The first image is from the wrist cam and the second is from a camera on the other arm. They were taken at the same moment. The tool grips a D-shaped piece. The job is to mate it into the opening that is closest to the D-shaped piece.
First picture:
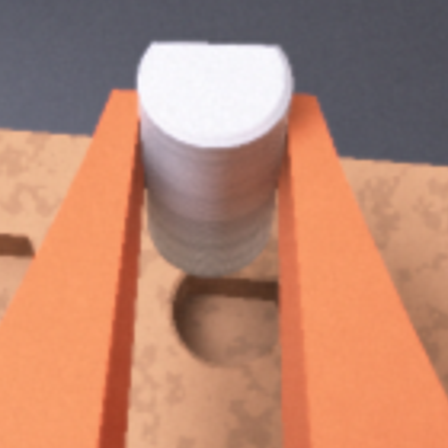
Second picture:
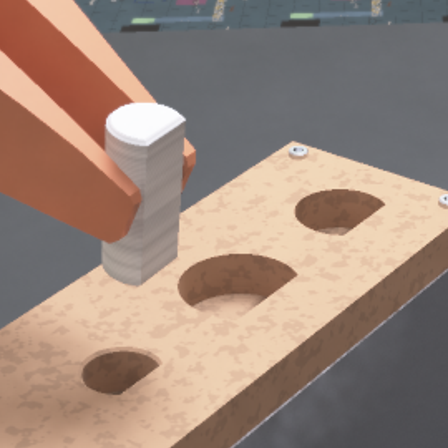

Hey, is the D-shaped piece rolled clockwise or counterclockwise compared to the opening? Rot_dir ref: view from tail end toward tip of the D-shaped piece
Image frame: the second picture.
Counterclockwise
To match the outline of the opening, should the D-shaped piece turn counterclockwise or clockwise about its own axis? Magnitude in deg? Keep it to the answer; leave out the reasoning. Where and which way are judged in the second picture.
Clockwise, 4°
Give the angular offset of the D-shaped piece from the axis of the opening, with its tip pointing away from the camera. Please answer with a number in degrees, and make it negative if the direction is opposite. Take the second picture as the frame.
4
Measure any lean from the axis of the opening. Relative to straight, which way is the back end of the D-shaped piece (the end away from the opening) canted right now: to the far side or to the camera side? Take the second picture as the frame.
Camera side
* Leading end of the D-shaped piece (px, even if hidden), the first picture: (209, 222)
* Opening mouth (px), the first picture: (229, 308)
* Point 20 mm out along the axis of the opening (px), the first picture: (233, 264)
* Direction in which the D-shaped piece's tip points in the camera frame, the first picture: [0.00, 0.49, 0.87]
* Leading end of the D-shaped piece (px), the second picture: (140, 267)
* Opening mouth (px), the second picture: (121, 370)
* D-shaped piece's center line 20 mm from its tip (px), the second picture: (144, 179)
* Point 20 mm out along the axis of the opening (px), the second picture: (115, 285)
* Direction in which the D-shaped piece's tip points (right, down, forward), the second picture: [-0.10, 0.78, 0.61]
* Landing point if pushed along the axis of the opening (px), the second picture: (146, 368)
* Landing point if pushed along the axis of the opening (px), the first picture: (207, 280)
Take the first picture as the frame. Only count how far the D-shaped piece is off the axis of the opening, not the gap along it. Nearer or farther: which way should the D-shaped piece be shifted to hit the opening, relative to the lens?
Nearer
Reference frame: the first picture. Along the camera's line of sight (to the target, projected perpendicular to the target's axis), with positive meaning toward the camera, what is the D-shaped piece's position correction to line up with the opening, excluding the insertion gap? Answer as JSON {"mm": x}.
{"mm": 3.9}
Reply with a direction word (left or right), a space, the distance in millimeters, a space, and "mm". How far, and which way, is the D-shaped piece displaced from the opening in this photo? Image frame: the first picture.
left 3.2 mm
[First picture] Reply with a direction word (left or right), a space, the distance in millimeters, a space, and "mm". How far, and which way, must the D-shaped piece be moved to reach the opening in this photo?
right 3.2 mm
